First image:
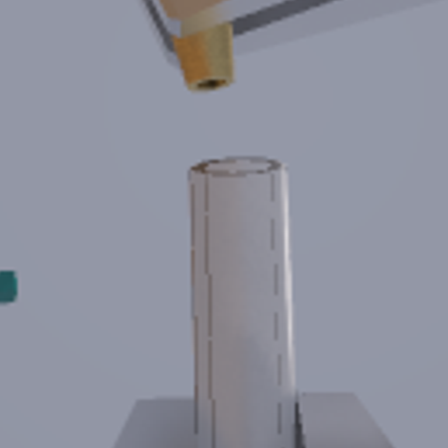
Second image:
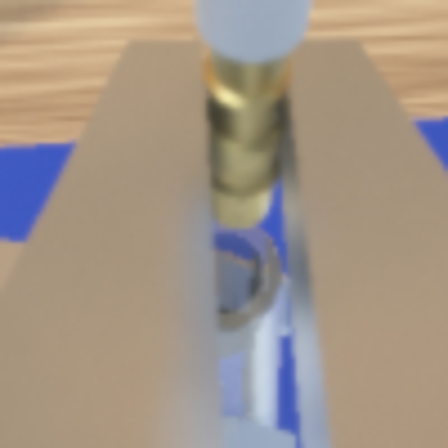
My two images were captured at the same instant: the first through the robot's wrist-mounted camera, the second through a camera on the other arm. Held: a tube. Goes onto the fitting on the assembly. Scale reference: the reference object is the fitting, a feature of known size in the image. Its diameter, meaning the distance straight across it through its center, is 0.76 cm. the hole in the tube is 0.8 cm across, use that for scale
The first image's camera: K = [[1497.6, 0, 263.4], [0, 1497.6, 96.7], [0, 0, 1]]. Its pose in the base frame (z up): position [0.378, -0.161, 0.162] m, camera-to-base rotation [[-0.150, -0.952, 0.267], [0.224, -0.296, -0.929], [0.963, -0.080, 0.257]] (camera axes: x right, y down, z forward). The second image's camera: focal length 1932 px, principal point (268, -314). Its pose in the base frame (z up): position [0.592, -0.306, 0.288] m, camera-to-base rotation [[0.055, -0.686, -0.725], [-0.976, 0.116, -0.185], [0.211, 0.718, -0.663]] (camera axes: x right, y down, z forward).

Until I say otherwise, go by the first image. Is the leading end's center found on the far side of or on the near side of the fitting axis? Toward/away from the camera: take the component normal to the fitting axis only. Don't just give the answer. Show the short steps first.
The first image: leading end at (238, 166), fitting at (210, 84)
The second image: leading end at (222, 272), fitting at (238, 200)
Let g be the gap along the axis, d the offset away from the first image's camera, and s the offset to the right in the first image
s ≈ 1.5 mm
In the first image it looks 10.2 mm out along the axis: 0.96 g + 0.27 d = 10.2
In the second image it looks -1.0 mm across the axis (right is positive): 1.0 d + 0.02 s = -1.0
Solving: g = 10.9 mm, d = -1.0 mm
Answer: near side
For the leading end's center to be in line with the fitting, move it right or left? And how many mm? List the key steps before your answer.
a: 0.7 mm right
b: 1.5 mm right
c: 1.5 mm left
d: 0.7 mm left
Leading end at (238, 166), fitting at (210, 84)
Gap along the axis ≈ 10.9 mm
Pushed straight on, it lands at (222, 79)
Its miss has a component of 12.3 px right
Scale that way ≈ 8.26 px/mm
Offset = 12.3 / 8.26 = 1.5 mm
Answer: c
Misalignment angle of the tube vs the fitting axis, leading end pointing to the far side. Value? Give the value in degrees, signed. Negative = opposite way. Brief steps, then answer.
If it were straight, the tube would be seen about 77° from end-on
It's seen about 80° from end-on
Its tail end leans 80 - 77 = 3° to the far side, so its leading end points to the near side
Answer: -3
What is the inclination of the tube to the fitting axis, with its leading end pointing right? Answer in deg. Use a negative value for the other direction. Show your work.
Leading end at (238, 166)
30 mm back along its center line: (246, 424)
If it were straight, that would be at (283, 420)
The difference has a component of 36.9 px left
At about 8.77 px/mm, that's 36.9 / 8.77 = 4.2 mm
Its tail end leans asin(4.2 / 30) = 8° that way, so its leading end points right
Answer: 8
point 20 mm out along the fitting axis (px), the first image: (239, 244)
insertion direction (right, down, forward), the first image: [-0.18, -0.95, 0.26]
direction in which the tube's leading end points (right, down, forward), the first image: [-0.04, -0.97, 0.23]
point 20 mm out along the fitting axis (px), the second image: (230, 303)
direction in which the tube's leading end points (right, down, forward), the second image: [0.01, -0.60, -0.80]
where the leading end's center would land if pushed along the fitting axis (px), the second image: (226, 214)
